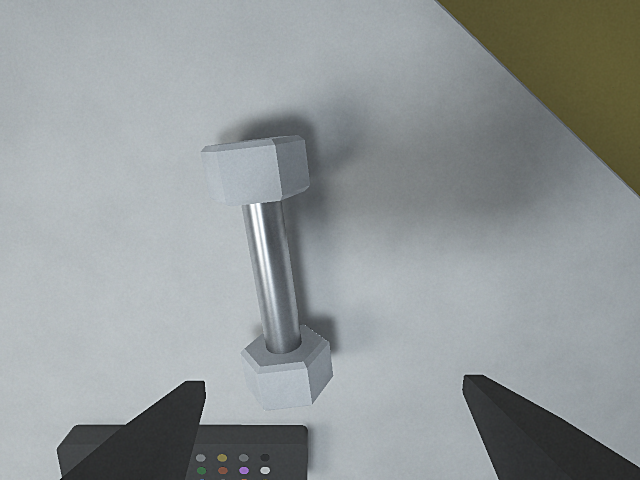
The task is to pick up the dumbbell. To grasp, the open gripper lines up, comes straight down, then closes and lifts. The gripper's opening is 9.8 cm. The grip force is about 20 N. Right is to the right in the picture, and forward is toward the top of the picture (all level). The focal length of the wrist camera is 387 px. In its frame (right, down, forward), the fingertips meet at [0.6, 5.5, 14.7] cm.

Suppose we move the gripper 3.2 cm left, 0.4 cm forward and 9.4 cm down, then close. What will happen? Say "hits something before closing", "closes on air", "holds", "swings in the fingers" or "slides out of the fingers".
slides out of the fingers

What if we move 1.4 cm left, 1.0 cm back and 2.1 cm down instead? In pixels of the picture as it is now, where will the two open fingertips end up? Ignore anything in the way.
[186, 376] and [409, 372]

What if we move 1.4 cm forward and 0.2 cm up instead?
[200, 359] and [468, 353]

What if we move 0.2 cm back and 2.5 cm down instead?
[220, 355] and [440, 351]

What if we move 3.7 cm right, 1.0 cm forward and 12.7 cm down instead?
[304, 254] and [445, 252]

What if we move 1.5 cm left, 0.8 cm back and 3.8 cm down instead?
[196, 351] and [400, 347]

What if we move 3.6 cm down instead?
[224, 338] and [433, 334]
